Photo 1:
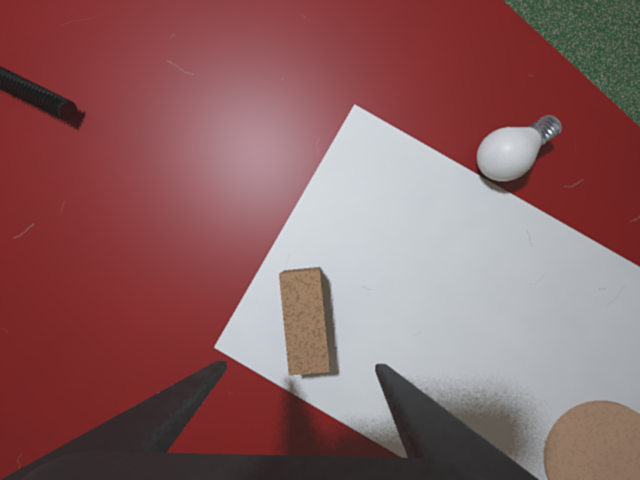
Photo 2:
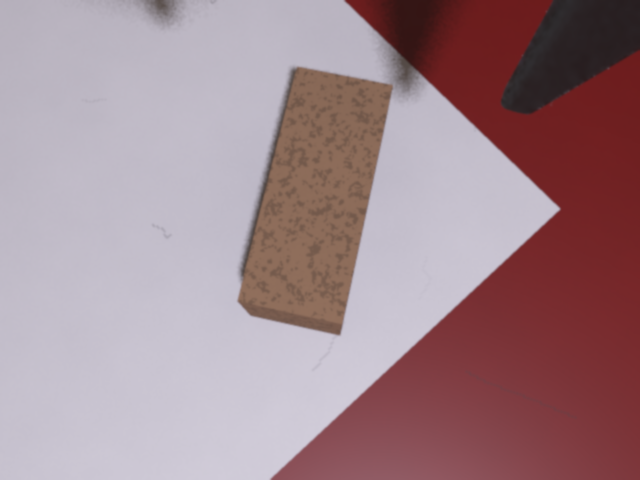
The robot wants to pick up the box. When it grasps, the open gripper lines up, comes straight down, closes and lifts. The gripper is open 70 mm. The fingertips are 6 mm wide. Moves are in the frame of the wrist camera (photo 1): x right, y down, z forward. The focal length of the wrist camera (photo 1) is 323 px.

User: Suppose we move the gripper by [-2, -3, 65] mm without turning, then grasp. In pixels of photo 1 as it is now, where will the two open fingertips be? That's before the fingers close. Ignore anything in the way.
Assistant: [251, 324] and [355, 326]

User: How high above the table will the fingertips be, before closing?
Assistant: 32 mm

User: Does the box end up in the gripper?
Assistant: No

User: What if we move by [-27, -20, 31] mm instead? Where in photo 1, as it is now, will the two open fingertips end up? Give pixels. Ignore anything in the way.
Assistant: [195, 308] and [318, 310]

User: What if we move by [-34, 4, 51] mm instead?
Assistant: [195, 341] and [306, 342]

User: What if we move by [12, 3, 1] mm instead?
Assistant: [252, 370] and [399, 373]

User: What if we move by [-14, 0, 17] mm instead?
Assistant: [210, 353] and [343, 355]

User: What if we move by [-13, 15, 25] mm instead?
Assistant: [217, 374] and [344, 377]

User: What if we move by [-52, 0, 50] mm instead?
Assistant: [166, 335] and [278, 336]
